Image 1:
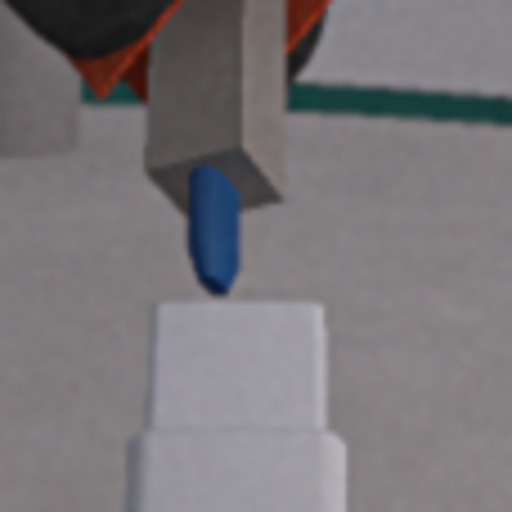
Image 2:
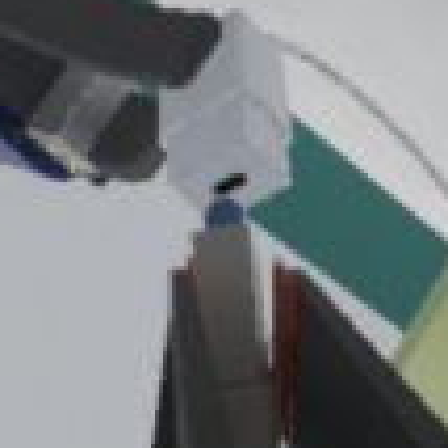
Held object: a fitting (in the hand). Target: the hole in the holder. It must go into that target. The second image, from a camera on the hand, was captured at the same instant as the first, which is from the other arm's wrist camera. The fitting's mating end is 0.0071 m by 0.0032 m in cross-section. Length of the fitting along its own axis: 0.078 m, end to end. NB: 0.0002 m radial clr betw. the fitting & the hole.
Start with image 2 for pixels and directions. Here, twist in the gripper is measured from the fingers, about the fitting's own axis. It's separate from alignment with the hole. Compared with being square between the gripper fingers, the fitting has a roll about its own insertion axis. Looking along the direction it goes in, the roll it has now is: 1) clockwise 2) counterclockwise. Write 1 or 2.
2

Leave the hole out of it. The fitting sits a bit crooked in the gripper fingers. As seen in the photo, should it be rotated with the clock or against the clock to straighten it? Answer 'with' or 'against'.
with

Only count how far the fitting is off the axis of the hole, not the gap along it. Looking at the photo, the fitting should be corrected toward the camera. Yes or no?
No

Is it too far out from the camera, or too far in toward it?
Too far in toward the camera, 2 mm.

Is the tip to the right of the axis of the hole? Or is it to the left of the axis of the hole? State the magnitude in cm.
0.1 cm left

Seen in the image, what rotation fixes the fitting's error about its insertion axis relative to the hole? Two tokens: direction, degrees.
anticlockwise 23

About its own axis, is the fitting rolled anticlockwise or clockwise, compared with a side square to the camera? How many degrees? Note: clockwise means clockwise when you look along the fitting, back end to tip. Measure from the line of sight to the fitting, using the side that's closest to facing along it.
Can't tell exactly from this view: probably between 1 deg clockwise and 34 deg anticlockwise. I'd look again from closer, or from another side.
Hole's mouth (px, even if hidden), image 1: (239,351)
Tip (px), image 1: (212,286)
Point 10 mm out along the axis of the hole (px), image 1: (240,253)
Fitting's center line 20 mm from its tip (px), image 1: (217,106)
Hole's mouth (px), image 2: (229,184)
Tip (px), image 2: (222,201)
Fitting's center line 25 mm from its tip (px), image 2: (229,309)
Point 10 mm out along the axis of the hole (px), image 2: (232,223)
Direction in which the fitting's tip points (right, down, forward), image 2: [0.00, -0.76, 0.64]
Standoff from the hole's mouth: 0.6 cm
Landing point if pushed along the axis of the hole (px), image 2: (220,177)
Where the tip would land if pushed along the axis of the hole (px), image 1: (211,350)

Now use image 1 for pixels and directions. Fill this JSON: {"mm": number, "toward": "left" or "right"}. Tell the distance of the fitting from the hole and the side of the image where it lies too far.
{"mm": 2, "toward": "left"}

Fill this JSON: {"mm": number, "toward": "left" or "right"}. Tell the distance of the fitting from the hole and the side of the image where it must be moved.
{"mm": 2, "toward": "right"}
